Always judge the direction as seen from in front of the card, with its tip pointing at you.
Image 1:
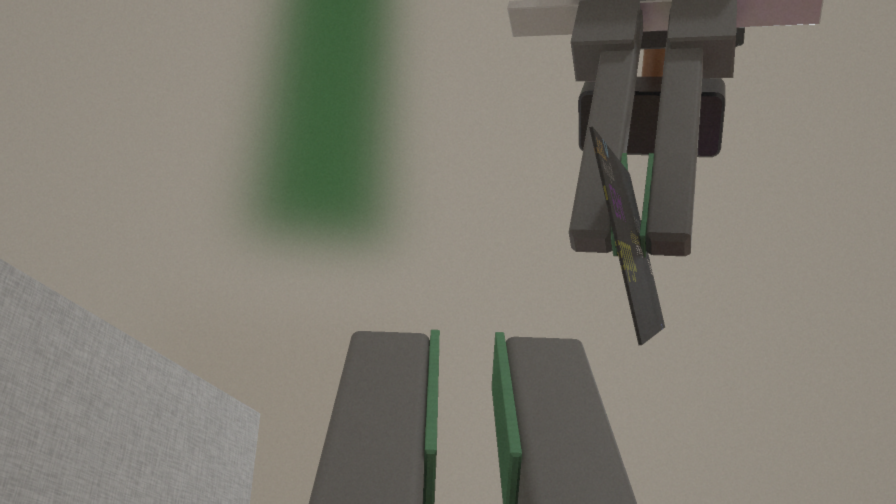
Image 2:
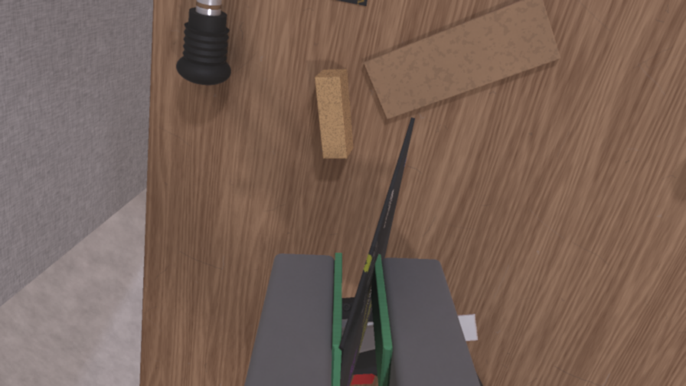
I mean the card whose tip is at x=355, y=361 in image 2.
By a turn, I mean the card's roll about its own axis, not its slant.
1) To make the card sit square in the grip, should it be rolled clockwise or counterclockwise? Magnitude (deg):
15 degrees clockwise
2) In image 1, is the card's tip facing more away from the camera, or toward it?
toward
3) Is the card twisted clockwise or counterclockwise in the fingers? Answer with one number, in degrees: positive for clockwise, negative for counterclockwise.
-15
